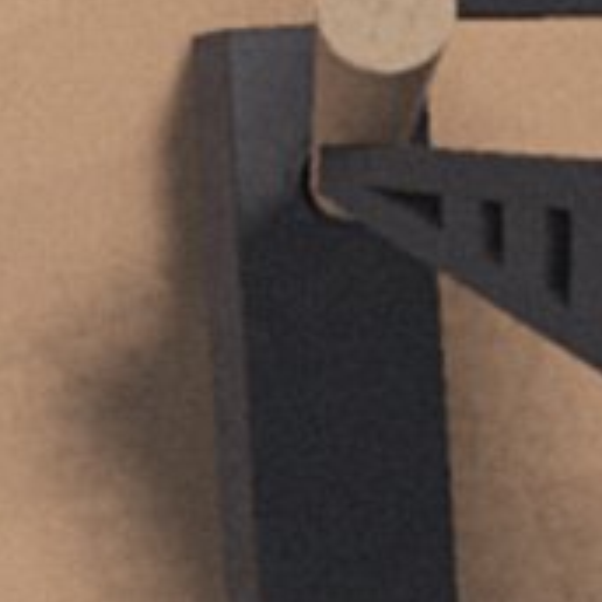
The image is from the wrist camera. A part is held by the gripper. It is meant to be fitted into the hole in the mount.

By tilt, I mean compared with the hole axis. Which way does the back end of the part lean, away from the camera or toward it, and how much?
Toward the camera, 18 degrees.
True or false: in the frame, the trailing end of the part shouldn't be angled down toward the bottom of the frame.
False
